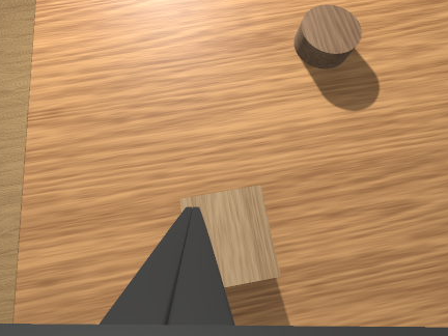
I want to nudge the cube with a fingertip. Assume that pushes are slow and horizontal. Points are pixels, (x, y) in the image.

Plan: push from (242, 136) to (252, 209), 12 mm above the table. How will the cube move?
It slides, and turns clockwise by about 45° (seen from above).

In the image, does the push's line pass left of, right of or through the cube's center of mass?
Right of it

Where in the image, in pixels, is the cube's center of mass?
(226, 234)

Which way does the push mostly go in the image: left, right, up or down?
down
